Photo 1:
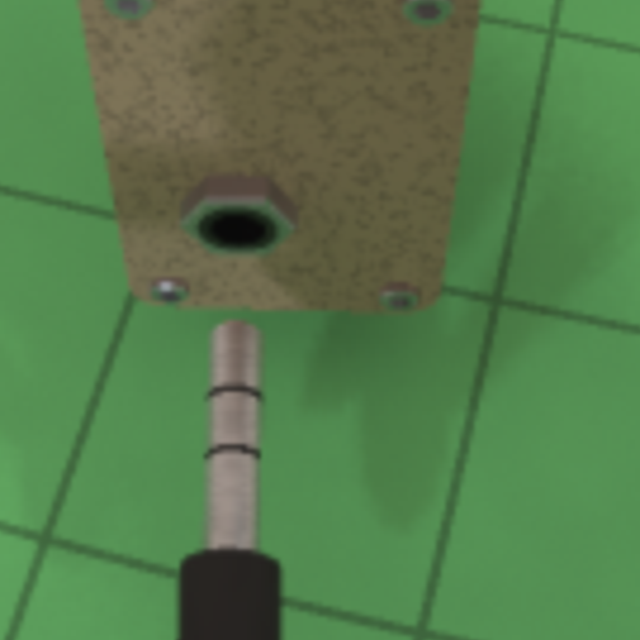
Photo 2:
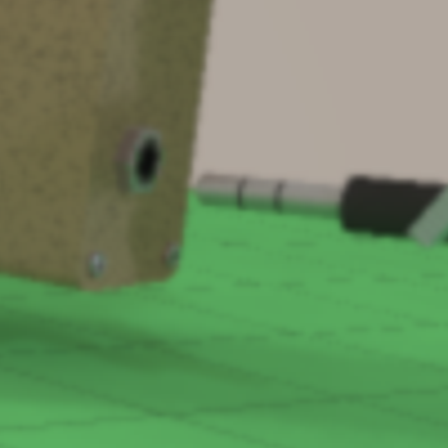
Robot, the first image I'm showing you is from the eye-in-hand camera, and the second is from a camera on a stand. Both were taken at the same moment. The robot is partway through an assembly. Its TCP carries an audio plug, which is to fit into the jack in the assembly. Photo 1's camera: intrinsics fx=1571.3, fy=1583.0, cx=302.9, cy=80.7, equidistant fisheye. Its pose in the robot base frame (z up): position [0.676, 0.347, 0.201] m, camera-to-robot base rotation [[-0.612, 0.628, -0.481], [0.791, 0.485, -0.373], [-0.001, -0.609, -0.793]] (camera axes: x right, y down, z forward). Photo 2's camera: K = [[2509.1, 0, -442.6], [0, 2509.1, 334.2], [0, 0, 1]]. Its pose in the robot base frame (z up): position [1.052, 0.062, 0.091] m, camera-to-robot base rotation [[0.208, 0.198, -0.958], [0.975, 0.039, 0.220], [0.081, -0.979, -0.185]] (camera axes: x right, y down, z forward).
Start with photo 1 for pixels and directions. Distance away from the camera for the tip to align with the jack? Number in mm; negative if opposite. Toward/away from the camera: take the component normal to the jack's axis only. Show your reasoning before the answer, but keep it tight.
Photo 1: tip at x=236, y=330, jack at x=237, y=229
Photo 2: tip at x=200, y=188, jack at x=147, y=161
Let g be the gap along the axis, d the offset away from photo 1's camera, and s the offset to the right in photo 1
s ≈ 0.6 mm
In photo 1 it looks 11.7 mm out along the axis: 0.85 g + 0.53 d = 11.7
In photo 2 it looks 3.5 mm across the axis (down is positive): 1.0 d - 0.04 s = 3.5
Solving: g = 11.6 mm, d = 3.5 mm
Final answer: -3.5
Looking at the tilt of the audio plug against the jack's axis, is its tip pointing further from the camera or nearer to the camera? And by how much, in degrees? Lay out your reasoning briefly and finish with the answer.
If it were straight, the audio plug would be seen about 62° from end-on
It's seen about 59° from end-on
Its tail end leans 62 - 59 = 3° nearer to the camera, so its tip points further from the camera
Final answer: 3 degrees further
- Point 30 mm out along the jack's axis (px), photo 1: x=223, y=462
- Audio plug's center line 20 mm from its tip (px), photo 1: x=232, y=484
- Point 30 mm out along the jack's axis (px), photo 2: x=291, y=184
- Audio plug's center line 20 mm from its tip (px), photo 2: x=299, y=198
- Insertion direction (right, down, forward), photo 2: [-0.74, -0.18, 0.64]
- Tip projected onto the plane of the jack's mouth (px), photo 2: x=146, y=180
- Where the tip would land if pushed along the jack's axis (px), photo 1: x=241, y=245
